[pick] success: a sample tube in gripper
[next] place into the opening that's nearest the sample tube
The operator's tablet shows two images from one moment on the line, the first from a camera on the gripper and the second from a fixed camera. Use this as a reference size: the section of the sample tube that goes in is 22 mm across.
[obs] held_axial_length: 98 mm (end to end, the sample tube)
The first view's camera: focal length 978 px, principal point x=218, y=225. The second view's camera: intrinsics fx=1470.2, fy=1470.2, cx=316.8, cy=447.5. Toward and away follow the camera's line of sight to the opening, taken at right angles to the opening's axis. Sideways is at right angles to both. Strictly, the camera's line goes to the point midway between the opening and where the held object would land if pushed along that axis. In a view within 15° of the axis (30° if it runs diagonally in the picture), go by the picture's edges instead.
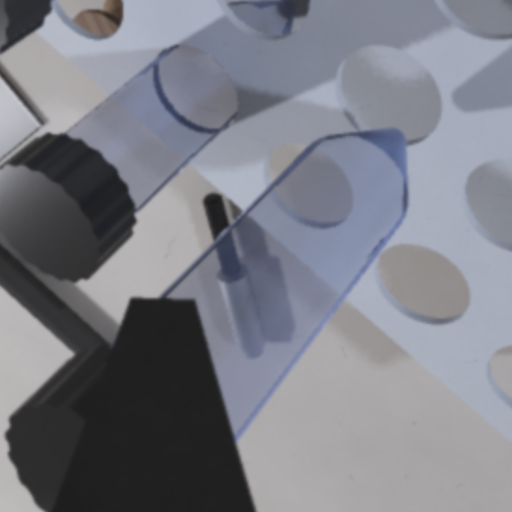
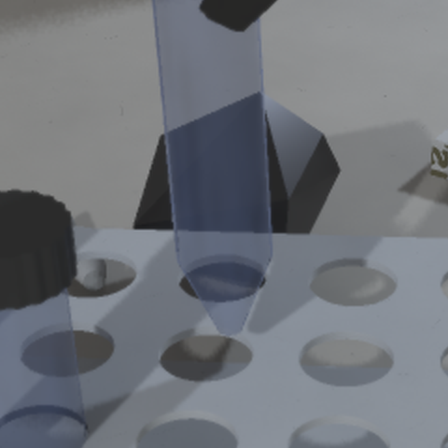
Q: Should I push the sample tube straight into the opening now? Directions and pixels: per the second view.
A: No. Swing the sample tube's back end 4° to the near side, pivoting on its tip. Move the sample tube 6.1 mm left and 1.8 mm to the far side. Then push it straight in.
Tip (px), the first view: x=393, y=140
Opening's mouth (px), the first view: x=387, y=97
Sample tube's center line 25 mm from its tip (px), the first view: x=338, y=202
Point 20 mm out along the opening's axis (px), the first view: x=343, y=148
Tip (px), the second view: x=230, y=329
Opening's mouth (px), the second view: x=206, y=353
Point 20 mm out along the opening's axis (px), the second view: x=201, y=283
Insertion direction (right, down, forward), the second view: [0.01, 0.78, 0.63]
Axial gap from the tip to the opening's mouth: 7.7 mm
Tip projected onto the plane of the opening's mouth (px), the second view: x=231, y=356
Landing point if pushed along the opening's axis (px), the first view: x=408, y=120
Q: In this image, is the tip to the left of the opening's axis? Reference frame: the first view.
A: No
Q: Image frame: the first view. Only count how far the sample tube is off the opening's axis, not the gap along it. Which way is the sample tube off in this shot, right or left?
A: It's off to the right.
